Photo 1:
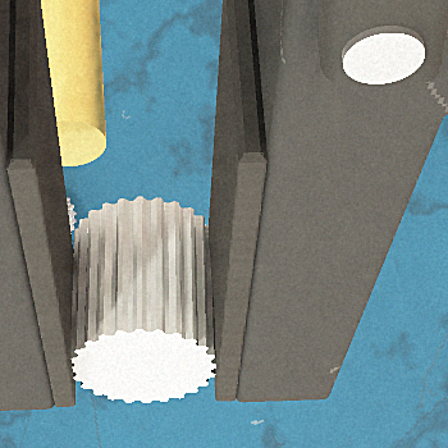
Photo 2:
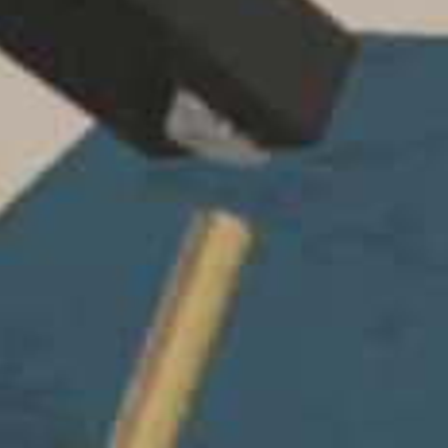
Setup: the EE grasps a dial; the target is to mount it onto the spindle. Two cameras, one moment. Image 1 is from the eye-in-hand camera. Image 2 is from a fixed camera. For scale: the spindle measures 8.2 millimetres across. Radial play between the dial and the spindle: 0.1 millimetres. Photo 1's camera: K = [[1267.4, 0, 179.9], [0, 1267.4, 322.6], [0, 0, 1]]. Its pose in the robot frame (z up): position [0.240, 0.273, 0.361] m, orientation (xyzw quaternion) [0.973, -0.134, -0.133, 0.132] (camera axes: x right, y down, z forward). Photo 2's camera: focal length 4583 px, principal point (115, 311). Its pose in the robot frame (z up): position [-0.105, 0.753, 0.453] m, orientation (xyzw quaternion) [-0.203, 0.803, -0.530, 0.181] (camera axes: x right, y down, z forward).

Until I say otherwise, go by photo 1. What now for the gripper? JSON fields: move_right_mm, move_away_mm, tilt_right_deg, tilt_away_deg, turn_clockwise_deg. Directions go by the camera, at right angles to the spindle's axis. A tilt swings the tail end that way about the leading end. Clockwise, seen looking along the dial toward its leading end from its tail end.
{"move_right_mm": -7.3, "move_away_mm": 0.8, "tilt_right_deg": 3, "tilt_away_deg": 5, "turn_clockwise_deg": 0}
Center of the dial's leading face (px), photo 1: (143, 239)
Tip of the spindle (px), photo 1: (67, 144)
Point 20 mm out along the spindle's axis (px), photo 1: (73, 312)
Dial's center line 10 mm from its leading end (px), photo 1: (143, 323)
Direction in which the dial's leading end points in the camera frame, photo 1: [-0.01, -0.85, 0.53]
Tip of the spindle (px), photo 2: (223, 224)
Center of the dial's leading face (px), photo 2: (214, 144)
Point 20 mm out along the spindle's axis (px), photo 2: (271, 94)
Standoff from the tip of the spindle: 12.5 mm
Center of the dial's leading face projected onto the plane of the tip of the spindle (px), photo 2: (184, 225)
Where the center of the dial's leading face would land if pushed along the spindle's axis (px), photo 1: (136, 136)
